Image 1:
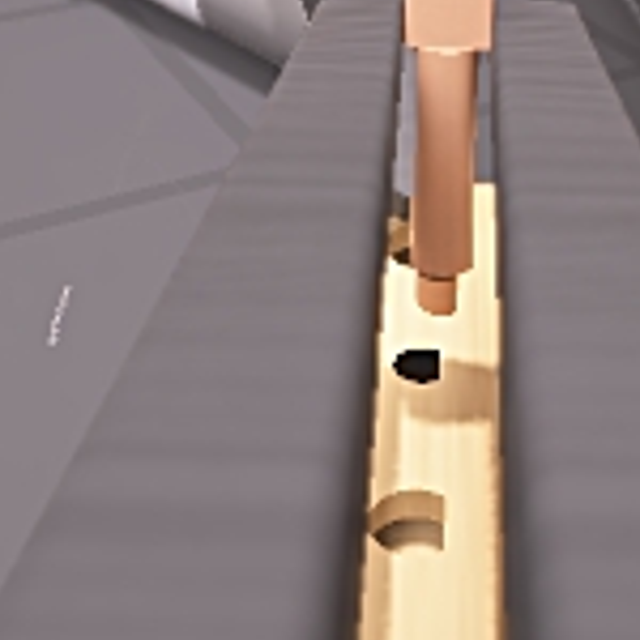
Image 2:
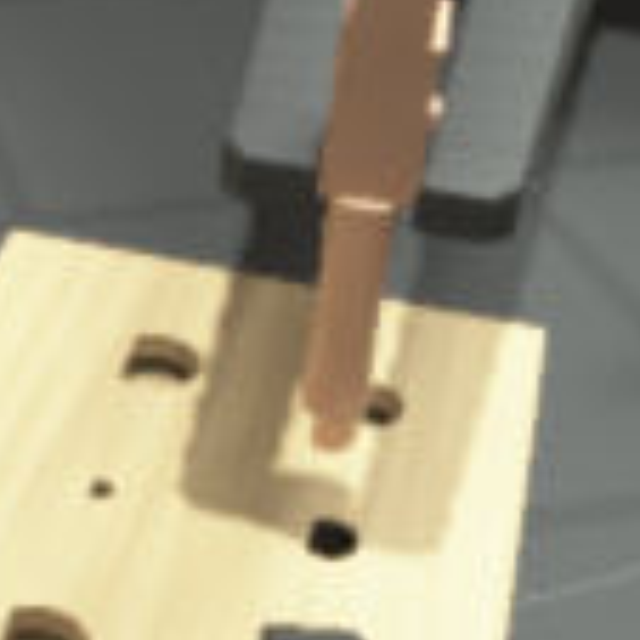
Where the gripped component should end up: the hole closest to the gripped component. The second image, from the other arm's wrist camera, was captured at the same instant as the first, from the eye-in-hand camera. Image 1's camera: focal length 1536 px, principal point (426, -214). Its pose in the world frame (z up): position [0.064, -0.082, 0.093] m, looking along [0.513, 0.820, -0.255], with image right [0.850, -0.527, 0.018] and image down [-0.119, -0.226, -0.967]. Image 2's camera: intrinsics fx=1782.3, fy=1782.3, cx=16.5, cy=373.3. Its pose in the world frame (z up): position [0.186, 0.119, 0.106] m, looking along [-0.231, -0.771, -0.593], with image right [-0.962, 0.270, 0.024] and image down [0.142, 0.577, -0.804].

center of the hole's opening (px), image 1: (421, 364)
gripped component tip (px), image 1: (440, 302)
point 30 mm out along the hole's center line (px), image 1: (427, 57)
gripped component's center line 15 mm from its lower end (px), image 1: (444, 142)
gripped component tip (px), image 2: (328, 436)
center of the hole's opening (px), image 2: (328, 538)
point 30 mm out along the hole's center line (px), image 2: (381, 231)
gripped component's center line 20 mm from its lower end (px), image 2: (360, 232)
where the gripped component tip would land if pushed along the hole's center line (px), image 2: (315, 513)
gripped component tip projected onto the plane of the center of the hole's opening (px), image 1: (438, 385)

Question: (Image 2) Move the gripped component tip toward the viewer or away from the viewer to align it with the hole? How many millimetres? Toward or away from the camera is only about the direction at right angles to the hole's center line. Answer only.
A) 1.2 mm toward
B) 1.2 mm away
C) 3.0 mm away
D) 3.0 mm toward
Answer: D

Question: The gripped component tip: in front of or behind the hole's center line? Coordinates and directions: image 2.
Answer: behind

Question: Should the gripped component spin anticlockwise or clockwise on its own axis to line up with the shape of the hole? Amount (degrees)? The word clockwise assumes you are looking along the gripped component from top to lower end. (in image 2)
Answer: Can't tell exactly from this view: probably between 27° clockwise and 4° anticlockwise. A closer look or another angle would help.

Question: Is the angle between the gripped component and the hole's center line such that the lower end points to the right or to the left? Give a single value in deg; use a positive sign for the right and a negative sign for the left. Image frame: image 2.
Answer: 0

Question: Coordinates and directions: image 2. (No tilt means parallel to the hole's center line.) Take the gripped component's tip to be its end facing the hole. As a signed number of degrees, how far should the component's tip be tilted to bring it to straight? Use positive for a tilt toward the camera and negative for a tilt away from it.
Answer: +2°

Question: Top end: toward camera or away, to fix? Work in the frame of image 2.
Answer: away

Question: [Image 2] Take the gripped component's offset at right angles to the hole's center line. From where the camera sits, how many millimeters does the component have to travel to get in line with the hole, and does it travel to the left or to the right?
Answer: 1.4 mm, to the right

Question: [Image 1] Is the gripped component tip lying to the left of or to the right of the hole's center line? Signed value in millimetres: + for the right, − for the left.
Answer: 1.6

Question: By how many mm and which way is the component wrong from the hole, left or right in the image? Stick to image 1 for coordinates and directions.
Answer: 1.6 mm right

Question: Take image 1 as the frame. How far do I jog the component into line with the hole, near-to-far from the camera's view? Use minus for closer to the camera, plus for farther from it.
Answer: +2.9 mm

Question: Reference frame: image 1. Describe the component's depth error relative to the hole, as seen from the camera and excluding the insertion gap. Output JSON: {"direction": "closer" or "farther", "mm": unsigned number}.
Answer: {"direction": "closer", "mm": 2.9}
